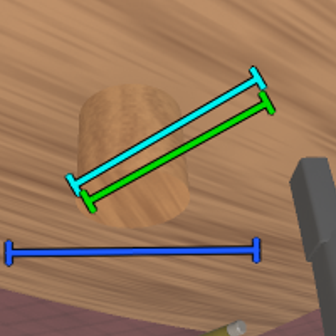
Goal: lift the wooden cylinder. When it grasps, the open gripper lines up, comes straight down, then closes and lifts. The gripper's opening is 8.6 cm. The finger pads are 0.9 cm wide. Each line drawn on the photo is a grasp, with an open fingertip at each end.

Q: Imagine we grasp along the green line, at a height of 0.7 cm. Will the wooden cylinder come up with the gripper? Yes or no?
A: No
